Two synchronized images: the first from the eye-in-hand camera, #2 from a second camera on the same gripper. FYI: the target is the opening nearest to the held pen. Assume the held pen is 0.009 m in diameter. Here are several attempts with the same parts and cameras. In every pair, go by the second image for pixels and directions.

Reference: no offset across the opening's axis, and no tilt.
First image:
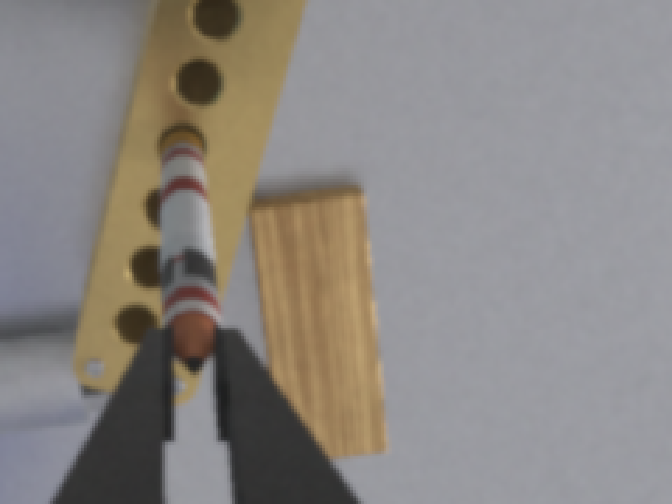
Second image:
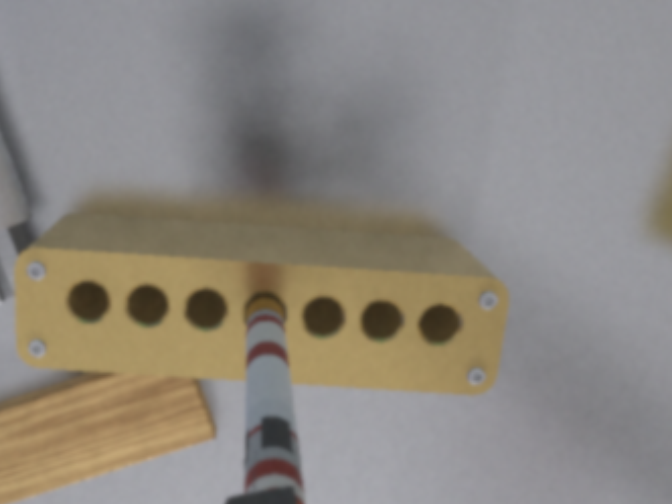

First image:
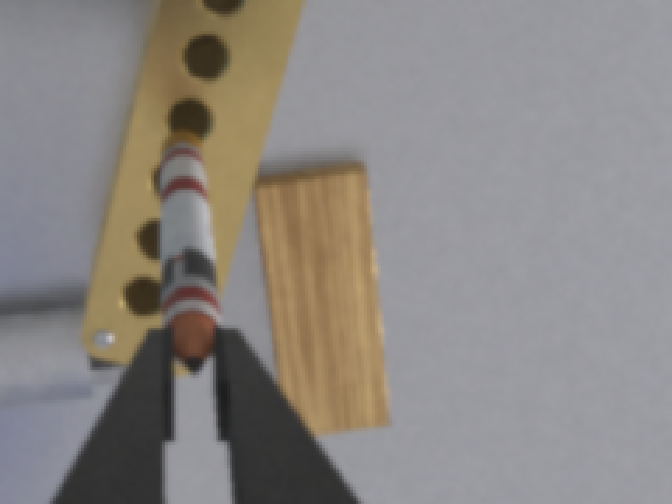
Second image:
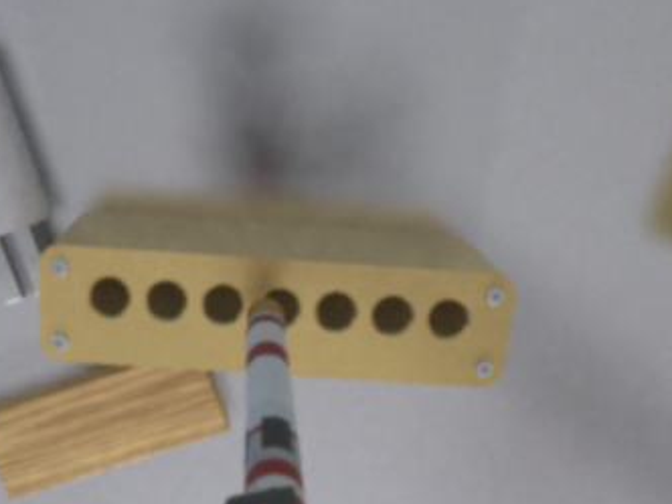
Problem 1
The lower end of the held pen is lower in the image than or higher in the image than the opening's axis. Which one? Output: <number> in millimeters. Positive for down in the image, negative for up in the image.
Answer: -1.1
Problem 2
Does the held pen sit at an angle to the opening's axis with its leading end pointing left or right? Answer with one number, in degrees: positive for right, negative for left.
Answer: 0
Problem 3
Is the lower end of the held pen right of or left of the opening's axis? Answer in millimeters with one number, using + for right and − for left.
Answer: -3.9
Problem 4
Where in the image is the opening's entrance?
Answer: [279, 308]
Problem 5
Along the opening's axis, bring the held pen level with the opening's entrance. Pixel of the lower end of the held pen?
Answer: [264, 304]
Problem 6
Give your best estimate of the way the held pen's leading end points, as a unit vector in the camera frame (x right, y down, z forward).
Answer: [0.00, -0.36, 0.93]

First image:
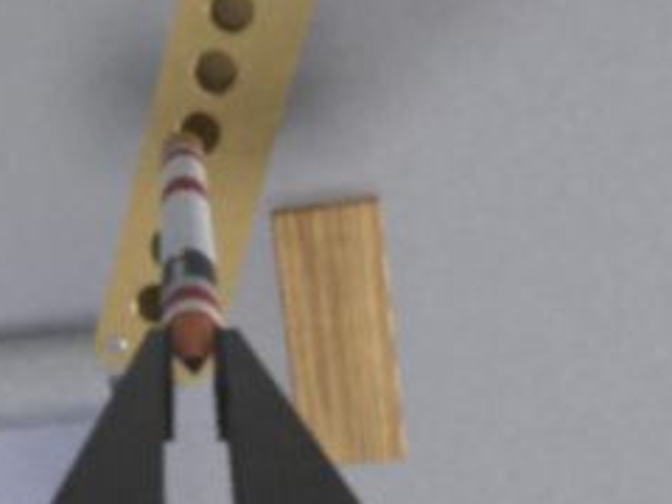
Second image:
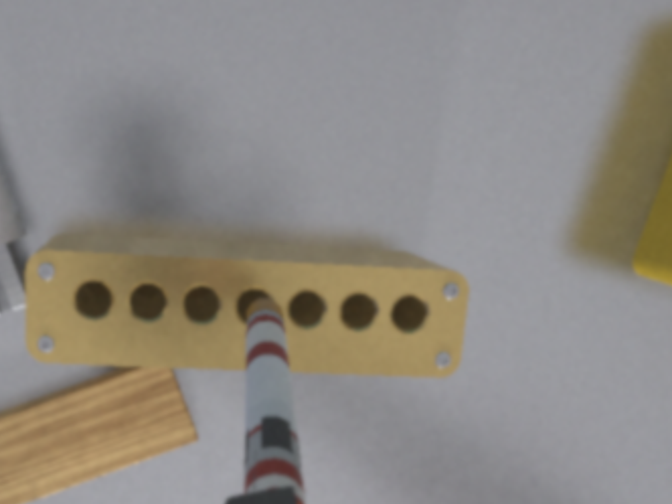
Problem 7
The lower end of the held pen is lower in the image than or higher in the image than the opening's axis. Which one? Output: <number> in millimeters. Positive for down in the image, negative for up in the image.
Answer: -2.5
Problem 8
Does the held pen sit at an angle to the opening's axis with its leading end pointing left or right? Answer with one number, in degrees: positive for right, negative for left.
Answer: +6
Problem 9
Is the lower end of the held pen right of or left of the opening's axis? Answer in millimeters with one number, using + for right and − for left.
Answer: -0.5
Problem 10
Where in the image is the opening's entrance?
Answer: [254, 306]
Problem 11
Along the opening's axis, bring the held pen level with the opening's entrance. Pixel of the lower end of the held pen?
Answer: [252, 297]
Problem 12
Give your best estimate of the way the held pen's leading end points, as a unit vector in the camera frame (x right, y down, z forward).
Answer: [0.00, -0.36, 0.93]

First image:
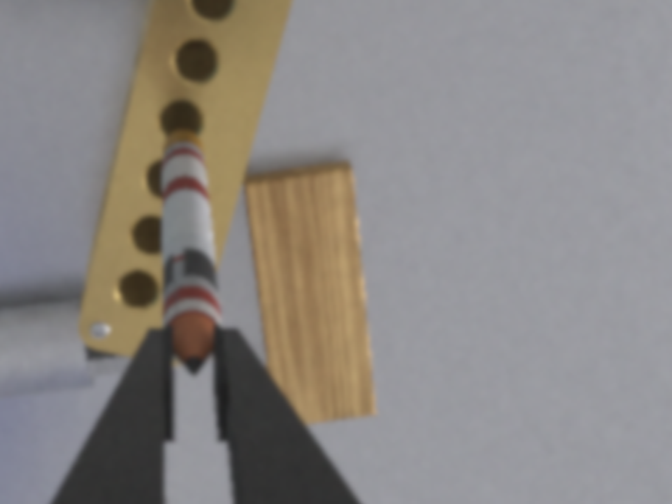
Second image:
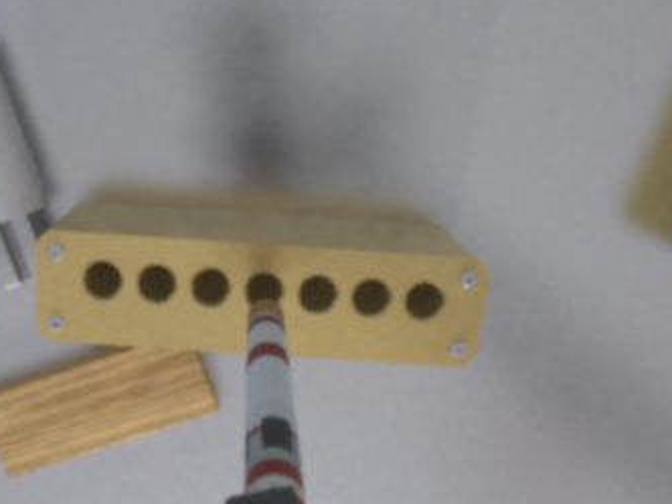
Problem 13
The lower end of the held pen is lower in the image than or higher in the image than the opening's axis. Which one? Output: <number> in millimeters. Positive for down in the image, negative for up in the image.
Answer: +0.1
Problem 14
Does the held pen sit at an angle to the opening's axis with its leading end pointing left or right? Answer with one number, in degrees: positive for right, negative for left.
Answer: 0
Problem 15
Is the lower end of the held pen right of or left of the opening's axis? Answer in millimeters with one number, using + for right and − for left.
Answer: 0.0
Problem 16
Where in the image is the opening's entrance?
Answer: [264, 290]
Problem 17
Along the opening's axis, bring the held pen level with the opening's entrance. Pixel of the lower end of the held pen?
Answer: [264, 291]
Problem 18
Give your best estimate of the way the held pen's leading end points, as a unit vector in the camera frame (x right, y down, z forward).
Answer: [0.00, -0.35, 0.93]
